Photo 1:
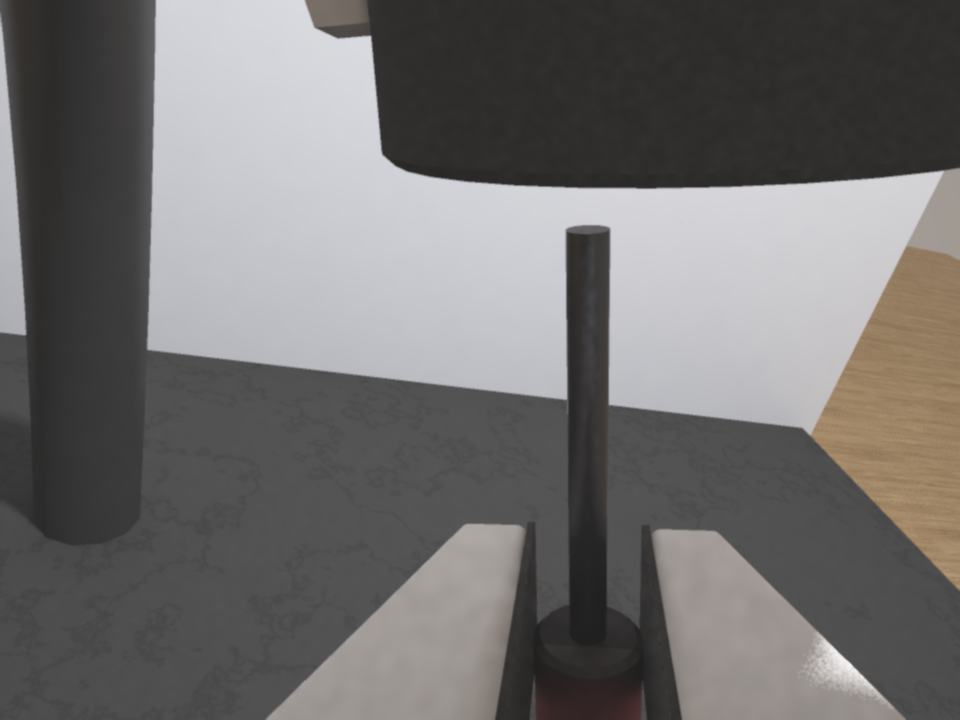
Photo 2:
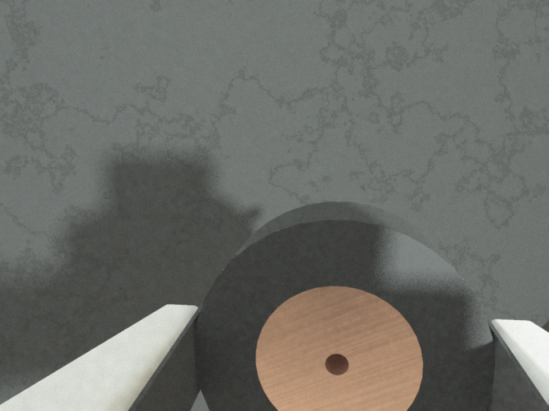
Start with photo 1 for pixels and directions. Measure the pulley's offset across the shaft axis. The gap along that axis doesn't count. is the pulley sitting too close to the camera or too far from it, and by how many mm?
too far from the camera, 4.4 mm
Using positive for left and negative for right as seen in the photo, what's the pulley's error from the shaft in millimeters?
-6.3 mm
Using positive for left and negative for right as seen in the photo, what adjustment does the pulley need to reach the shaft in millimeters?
+6.3 mm
